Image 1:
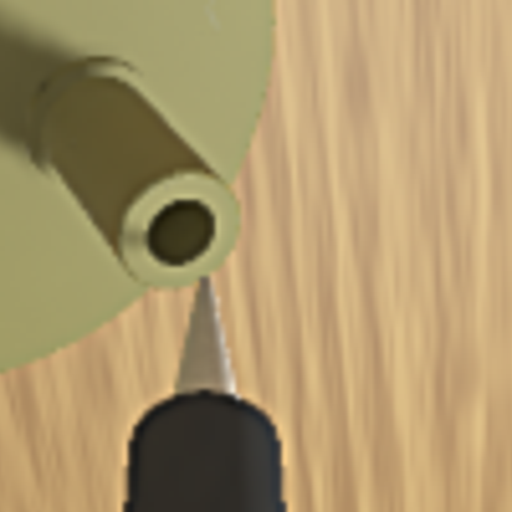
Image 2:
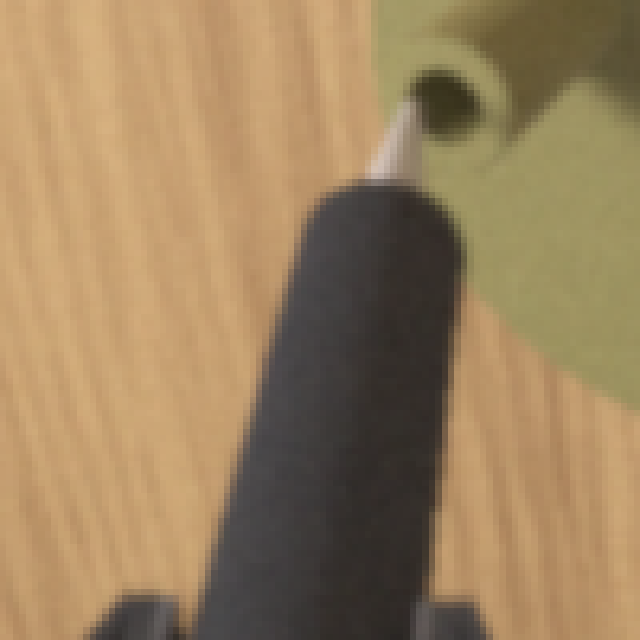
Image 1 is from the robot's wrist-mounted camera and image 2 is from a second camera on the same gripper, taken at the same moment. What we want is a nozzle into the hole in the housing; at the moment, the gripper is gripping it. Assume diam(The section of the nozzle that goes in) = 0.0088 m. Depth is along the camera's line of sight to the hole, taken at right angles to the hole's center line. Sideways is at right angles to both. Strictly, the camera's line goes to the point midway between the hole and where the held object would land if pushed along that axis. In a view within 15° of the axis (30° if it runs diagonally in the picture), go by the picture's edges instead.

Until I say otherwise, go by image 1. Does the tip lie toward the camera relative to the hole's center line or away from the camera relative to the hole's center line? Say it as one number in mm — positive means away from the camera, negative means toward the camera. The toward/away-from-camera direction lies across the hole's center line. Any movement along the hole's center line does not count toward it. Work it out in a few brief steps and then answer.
Image 1: tip at [204, 281], hole at [181, 232]
Image 2: tip at [411, 107], hole at [444, 107]
Let g be the gap along the axis, d the offset away from image 1's camera, and s the offset to the right in image 1
s ≈ -1.6 mm
In image 1 it looks 6.5 mm out along the axis: 0.57 g + 0.82 d + 0.01 s = 6.5
In image 2 it looks 2.7 mm out along the axis: 0.58 g - 0.16 d + 0.8 s = 2.7
Solving: g = 7.6 mm, d = 2.7 mm
Answer: 2.7
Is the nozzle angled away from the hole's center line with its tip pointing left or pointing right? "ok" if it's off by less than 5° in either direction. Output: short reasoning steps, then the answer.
Tip at [204, 281]
30 mm back along its center line: [204, 426]
If it were straight, that would be at [310, 410]
The difference has a component of 90.7 px left
At about 9.44 px/mm, that's 90.7 / 9.44 = 9.6 mm
Its rear end leans asin(9.6 / 30) = 19° that way, so its tip points right
Answer: Right
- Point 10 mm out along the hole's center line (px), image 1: [211, 268]
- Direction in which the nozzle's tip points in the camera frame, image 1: [0.00, -0.31, 0.95]
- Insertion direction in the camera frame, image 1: [-0.37, -0.27, 0.89]
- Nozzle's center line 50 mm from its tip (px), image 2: [365, 338]
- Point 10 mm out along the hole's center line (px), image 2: [404, 142]
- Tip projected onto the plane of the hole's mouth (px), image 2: [441, 81]
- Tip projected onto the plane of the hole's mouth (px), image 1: [182, 253]
